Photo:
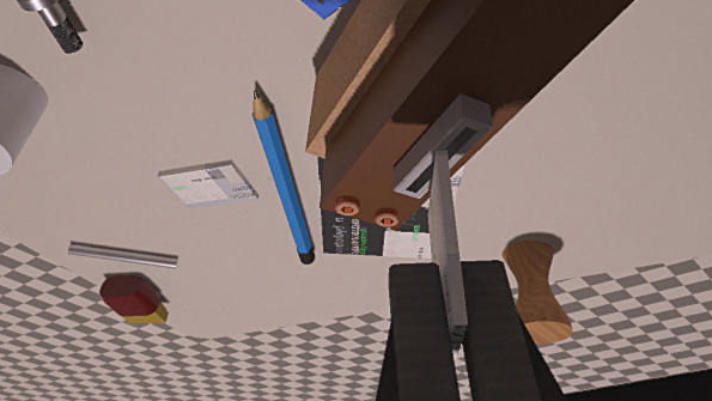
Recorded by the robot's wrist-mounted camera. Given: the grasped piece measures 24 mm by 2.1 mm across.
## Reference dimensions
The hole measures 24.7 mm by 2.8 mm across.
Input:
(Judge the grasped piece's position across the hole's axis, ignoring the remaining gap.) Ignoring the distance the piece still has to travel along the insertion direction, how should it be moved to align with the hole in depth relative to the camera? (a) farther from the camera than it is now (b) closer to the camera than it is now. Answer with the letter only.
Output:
b
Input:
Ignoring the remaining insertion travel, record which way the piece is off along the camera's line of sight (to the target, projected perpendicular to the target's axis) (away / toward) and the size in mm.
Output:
Away, 1.1 mm
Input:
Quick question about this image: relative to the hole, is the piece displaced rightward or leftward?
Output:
It's displaced leftward.
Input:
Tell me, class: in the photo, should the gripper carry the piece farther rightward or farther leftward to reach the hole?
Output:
It should carry it farther rightward.
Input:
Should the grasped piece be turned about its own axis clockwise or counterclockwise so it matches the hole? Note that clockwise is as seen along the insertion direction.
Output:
Clockwise
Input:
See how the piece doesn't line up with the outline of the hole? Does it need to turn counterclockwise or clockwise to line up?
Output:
clockwise
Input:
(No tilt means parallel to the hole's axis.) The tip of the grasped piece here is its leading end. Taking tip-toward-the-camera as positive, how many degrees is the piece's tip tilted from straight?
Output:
2.1 degrees
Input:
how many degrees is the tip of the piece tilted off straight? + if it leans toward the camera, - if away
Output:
+2.1°
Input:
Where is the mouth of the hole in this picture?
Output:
[439, 162]
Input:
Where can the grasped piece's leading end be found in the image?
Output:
[436, 184]
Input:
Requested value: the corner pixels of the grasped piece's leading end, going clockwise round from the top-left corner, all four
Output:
[435, 149], [447, 149], [437, 213], [427, 213]
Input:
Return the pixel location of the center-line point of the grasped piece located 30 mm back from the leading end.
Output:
[451, 338]
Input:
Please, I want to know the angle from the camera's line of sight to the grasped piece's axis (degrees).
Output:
58.0°
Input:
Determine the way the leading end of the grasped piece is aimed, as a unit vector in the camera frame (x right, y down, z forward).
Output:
[0.01, -0.73, 0.69]
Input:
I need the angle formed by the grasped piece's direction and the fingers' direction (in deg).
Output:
11.0°
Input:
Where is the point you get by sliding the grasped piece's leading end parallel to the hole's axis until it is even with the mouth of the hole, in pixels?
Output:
[435, 165]
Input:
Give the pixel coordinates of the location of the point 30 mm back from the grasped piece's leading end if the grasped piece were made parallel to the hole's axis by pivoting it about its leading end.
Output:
[445, 336]
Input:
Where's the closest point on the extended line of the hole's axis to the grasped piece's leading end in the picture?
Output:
[440, 180]
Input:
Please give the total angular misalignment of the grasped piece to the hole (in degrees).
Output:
2.8°
